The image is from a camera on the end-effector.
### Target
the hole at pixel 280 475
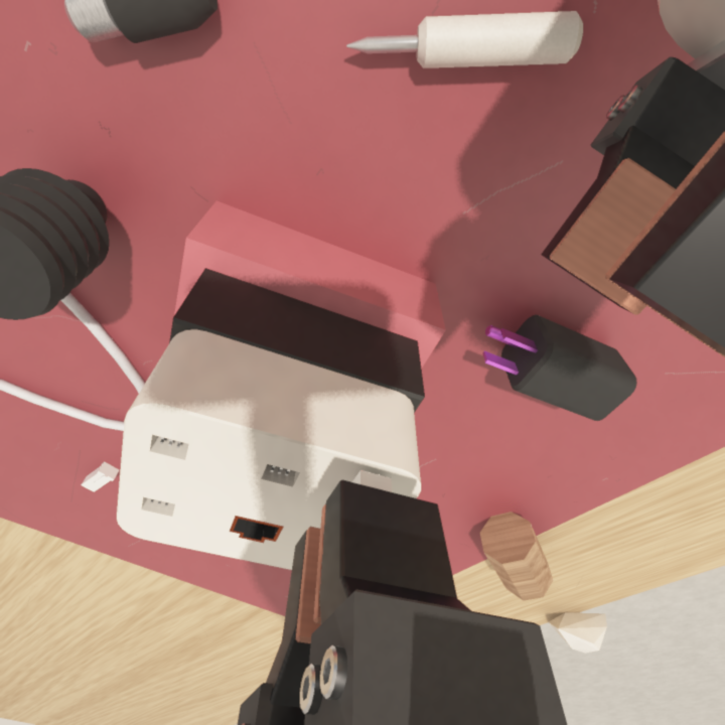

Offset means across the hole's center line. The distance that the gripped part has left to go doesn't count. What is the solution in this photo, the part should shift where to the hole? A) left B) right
A

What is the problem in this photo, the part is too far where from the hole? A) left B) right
B

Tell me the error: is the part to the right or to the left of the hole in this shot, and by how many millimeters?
To the right, 23.2 millimeters

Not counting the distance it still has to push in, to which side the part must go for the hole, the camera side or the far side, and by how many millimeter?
To the far side, 3.0 mm.

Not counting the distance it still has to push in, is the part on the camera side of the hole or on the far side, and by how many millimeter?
On the camera side, 3.0 mm.
